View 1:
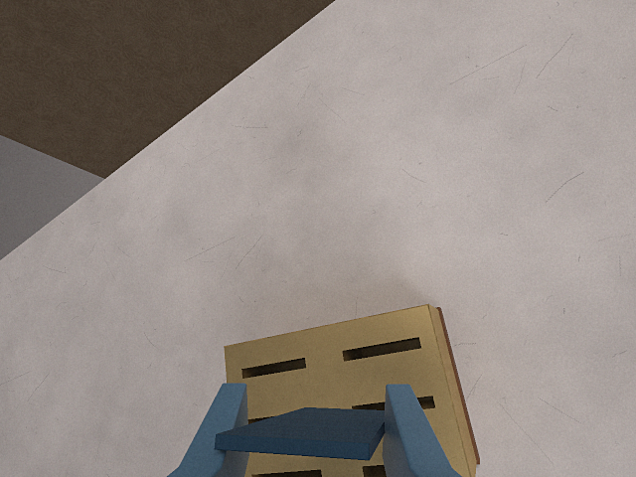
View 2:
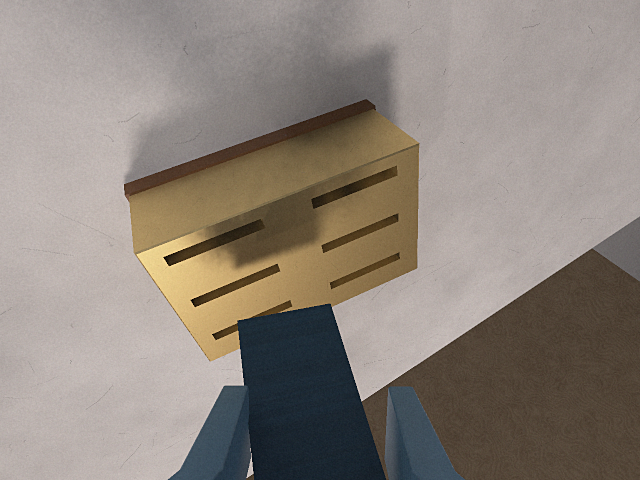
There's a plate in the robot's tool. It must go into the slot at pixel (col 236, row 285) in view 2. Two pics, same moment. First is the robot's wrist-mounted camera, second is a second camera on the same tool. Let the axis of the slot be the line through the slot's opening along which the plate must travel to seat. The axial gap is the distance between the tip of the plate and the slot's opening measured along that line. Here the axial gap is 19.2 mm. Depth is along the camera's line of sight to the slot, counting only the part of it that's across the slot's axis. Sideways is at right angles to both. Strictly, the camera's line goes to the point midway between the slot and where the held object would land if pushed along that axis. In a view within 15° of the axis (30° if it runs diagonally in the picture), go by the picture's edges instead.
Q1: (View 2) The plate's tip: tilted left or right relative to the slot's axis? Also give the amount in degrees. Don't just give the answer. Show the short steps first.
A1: Tip at (284, 313)
30 mm back along its center line: (303, 400)
If it were straight, that would be at (319, 391)
The difference has a component of 18.4 px left
At about 3.61 px/mm, that's 18.4 / 3.61 = 5.1 mm
Its rear end leans asin(5.1 / 30) = 10° that way, so its tip points right
=> right, 10°

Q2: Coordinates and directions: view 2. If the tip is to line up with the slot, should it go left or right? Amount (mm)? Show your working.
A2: Tip at (284, 313), slot at (236, 285)
Gap along the axis ≈ 19.2 mm
Pushed straight in, it lands at (268, 276)
Its miss has a component of 32.6 px right
Scale that way ≈ 2.8 px/mm
Offset = 32.6 / 2.8 = 11.6 mm
=> left, 11.6 mm

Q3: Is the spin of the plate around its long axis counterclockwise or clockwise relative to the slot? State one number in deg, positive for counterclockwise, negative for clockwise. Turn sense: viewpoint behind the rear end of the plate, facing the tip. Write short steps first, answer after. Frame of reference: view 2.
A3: Across its tip, its midline runs from (237, 322) to (330, 305)
Matched to the slot, that would run from (239, 326) to (329, 300)
So it's rolled about 10° clockwise
=> -10

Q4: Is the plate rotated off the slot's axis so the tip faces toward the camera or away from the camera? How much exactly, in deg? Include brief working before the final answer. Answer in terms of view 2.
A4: If it were straight, the plate would be seen about 52° from end-on
It's seen about 55° from end-on
Its rear end leans 55 - 52 = 3° away from the camera, so its tip points toward the camera
=> toward, 3°
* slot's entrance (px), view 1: (391, 407)
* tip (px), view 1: (347, 413)
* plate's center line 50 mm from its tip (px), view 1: (313, 432)
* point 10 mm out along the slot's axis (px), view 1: (386, 411)
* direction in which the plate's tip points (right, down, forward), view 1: [0.23, 0.32, 0.92]
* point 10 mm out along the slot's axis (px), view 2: (243, 304)
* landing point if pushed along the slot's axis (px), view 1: (362, 405)
